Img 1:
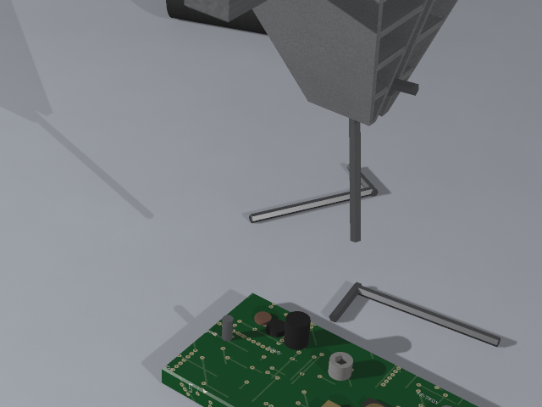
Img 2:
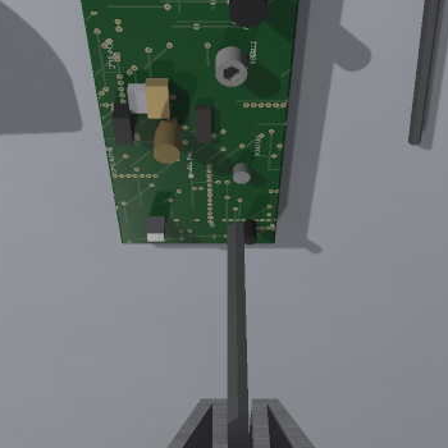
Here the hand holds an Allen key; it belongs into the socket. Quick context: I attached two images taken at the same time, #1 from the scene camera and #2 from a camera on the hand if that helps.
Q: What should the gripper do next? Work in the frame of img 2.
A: Swing the Allen key's tail end 6° away from the camera, pivoting on its tip. Then slide it straight in.
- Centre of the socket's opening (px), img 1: [341, 359]
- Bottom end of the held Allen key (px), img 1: [355, 239]
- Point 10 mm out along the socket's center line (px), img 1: [344, 333]
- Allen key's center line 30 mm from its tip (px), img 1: [354, 139]
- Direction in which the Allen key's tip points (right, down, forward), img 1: [0.04, 0.85, 0.53]
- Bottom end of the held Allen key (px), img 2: [235, 228]
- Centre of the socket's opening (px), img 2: [231, 73]
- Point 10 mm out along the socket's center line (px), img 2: [232, 104]
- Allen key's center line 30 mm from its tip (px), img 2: [237, 381]
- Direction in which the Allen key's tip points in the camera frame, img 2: [0.01, -0.67, 0.74]
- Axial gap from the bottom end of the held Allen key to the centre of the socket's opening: 43 mm
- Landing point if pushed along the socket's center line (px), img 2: [231, 73]
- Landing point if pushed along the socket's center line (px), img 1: [341, 359]
